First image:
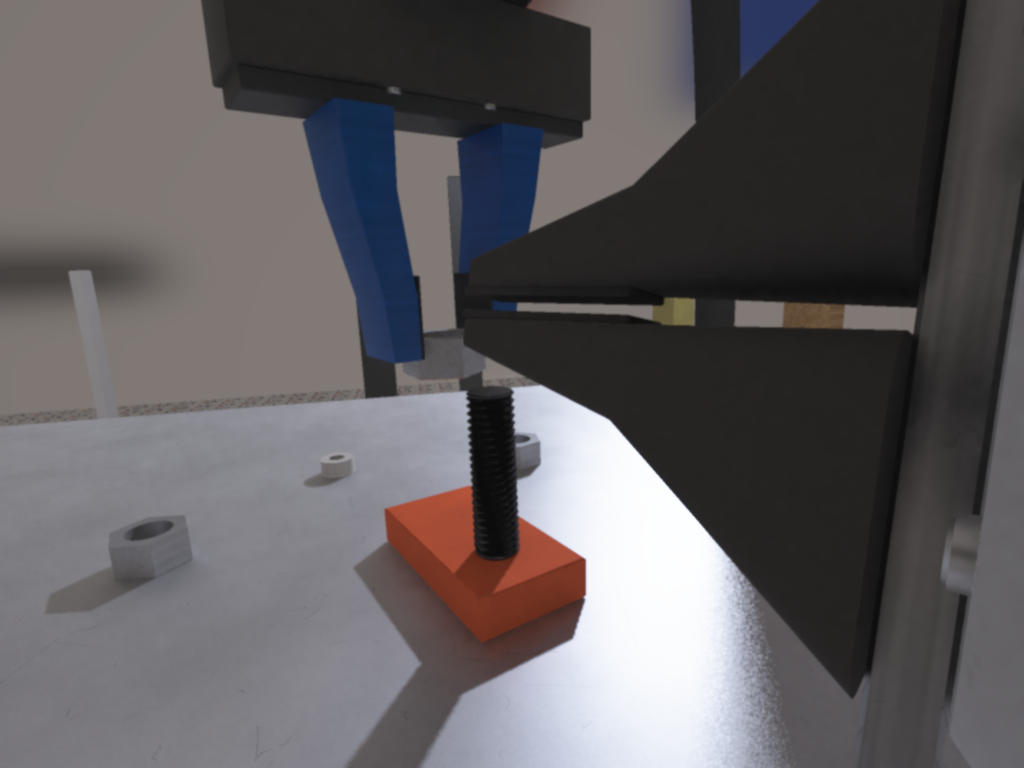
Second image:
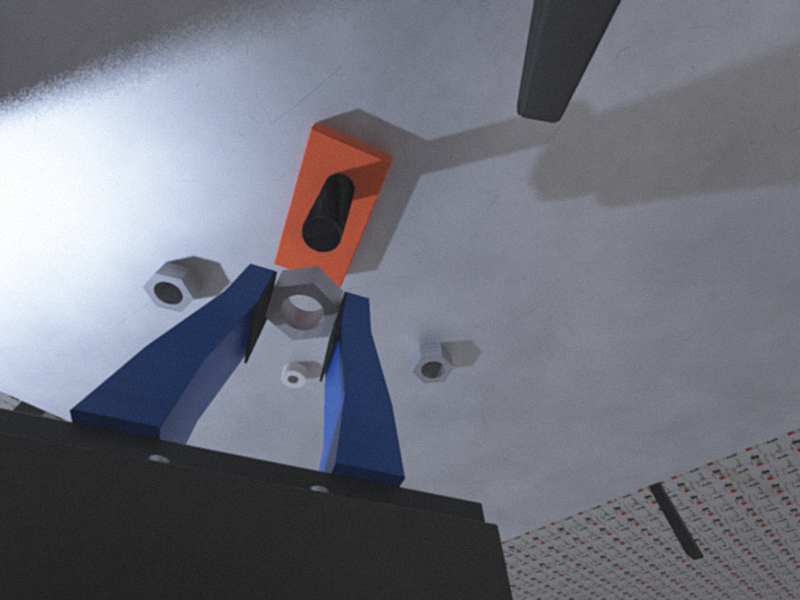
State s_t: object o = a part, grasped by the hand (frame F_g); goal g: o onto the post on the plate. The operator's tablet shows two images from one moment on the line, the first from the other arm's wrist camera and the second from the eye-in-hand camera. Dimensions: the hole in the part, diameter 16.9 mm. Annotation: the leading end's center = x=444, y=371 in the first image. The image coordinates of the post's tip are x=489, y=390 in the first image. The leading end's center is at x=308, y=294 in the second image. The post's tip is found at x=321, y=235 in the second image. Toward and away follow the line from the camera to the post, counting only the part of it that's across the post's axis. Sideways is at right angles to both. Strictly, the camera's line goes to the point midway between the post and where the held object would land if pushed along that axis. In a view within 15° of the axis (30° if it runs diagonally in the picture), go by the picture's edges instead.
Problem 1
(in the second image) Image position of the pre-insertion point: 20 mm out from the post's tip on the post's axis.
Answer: x=311, y=260
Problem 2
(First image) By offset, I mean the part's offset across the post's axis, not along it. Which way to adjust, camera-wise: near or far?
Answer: Near.
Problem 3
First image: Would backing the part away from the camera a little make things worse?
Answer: Yes
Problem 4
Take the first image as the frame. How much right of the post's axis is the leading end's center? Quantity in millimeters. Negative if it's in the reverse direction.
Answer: -14.9
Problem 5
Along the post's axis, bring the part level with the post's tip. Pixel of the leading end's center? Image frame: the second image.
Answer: x=309, y=290
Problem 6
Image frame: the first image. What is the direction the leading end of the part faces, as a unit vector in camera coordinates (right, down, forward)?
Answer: [0.03, 0.97, 0.24]
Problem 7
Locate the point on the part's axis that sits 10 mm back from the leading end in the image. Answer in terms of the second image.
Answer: x=304, y=308
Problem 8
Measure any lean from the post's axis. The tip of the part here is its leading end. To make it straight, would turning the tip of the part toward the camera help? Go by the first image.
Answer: Yes
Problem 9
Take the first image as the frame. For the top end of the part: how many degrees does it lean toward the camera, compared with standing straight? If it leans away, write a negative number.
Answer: +2°
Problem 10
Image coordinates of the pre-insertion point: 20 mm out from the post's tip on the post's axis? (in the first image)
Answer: x=486, y=328
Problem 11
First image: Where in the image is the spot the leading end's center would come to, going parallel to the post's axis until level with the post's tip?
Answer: x=445, y=379
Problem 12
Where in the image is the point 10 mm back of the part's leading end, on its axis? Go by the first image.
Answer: x=442, y=344
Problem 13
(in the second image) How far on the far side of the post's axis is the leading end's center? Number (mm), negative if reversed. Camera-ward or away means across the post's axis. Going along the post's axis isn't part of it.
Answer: +26.4
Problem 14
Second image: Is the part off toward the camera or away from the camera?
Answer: away from the camera
